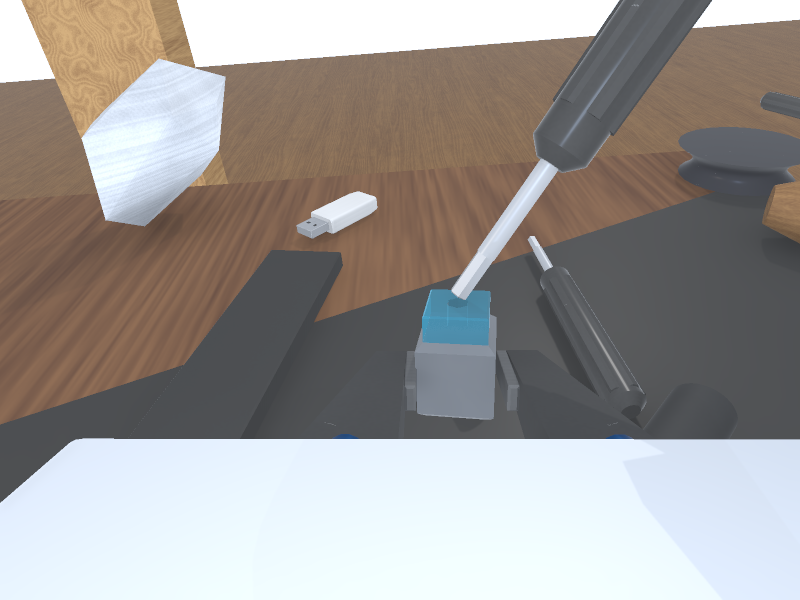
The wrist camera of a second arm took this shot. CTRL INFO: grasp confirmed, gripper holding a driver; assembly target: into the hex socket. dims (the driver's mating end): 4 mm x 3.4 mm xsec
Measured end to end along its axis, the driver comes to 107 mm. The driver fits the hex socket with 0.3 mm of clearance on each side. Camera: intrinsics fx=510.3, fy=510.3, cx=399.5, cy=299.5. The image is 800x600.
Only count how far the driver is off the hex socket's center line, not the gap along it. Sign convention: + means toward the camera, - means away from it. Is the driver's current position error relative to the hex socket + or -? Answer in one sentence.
The error is -.

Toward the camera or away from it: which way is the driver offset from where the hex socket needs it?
Away

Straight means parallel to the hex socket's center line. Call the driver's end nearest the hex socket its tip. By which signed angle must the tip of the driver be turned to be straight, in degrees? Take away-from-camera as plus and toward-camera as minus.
+11°

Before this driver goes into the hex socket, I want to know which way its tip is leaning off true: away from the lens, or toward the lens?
Toward the lens

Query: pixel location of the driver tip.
(457, 295)

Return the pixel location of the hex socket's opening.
(457, 302)

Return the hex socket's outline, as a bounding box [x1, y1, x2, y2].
[447, 298, 467, 307]

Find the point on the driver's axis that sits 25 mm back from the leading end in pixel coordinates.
(530, 191)

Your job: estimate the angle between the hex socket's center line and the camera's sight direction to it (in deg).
64

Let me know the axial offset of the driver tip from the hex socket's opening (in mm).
1.1

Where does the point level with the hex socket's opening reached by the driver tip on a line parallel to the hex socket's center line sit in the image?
(457, 299)

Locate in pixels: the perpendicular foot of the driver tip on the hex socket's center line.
(457, 298)

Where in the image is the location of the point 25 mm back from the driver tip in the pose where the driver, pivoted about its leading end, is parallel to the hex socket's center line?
(457, 173)

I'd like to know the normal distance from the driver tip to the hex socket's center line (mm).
1.4
